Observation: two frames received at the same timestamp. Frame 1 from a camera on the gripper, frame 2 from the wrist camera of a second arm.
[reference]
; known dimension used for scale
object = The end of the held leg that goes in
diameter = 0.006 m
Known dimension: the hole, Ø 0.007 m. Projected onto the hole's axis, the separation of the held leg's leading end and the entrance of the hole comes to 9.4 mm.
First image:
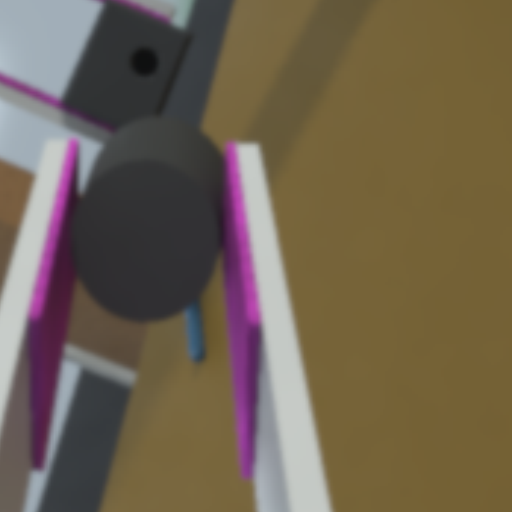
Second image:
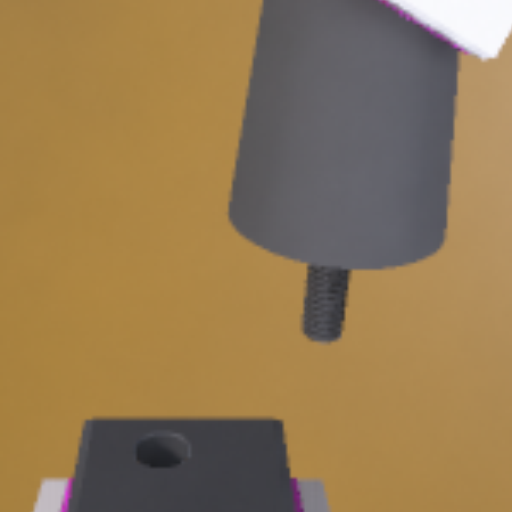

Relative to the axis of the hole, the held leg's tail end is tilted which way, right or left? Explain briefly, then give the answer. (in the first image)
Leading end at (163, 182)
50 mm back along its center line: (150, 221)
If it were straight, that would be at (169, 212)
The difference has a component of 18.7 px left
At about 6.37 px/mm, that's 18.7 / 6.37 = 2.9 mm
Its tail end leans asin(2.9 / 50) = 3° that way, so its leading end points right
Final answer: Left
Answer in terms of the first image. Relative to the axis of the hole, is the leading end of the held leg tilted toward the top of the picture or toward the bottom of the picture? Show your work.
Leading end at (163, 182)
50 mm back along its center line: (150, 221)
If it were straight, that would be at (169, 212)
The difference has a component of 9.2 px toward the bottom of the picture
At about 6.92 px/mm, that's 9.2 / 6.92 = 1.3 mm
Its tail end leans asin(1.3 / 50) = 1° that way, so its leading end points toward the top of the picture
Final answer: Up
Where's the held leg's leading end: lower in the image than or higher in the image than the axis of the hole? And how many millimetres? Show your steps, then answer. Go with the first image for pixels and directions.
Leading end at (163, 182), hole at (145, 62)
Gap along the axis ≈ 9.4 mm
Pushed straight in, it lands at (163, 178)
Its miss has a component of 115.6 px toward the bottom of the picture
Scale that way ≈ 4.43 px/mm
Offset = 115.6 / 4.43 = 26.1 mm
Final answer: 26.1 mm lower
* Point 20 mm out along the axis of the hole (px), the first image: (144, 57)
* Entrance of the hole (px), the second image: (161, 449)
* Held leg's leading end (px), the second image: (321, 332)
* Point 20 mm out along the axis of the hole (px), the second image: (159, 315)
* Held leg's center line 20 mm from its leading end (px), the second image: (336, 204)
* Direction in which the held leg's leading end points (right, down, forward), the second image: [-0.05, 0.92, 0.40]
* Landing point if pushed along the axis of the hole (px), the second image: (318, 388)
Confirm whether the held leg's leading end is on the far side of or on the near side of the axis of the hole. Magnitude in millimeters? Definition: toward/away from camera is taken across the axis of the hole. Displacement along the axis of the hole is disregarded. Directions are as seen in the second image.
15.5 mm to the far side
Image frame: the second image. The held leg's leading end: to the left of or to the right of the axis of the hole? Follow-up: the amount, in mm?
21.4 mm right
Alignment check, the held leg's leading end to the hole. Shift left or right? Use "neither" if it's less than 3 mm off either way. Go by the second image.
Left
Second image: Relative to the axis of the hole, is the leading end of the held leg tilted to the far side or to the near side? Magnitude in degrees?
2° to the far side
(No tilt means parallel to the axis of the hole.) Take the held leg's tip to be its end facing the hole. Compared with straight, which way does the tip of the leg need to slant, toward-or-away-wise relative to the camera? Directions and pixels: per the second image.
Toward the camera
